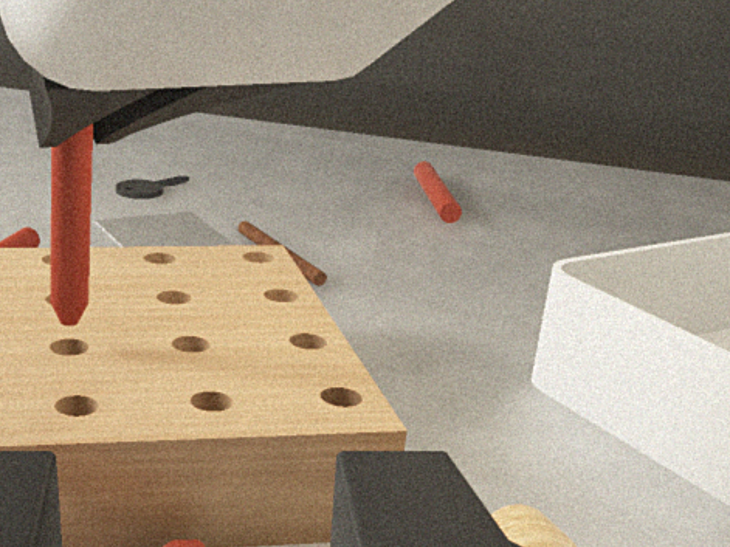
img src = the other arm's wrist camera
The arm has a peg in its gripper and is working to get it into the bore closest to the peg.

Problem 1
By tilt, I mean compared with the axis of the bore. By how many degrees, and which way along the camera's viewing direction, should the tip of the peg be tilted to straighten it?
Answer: 4° toward the camera
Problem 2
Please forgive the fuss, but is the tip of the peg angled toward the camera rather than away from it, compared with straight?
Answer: No
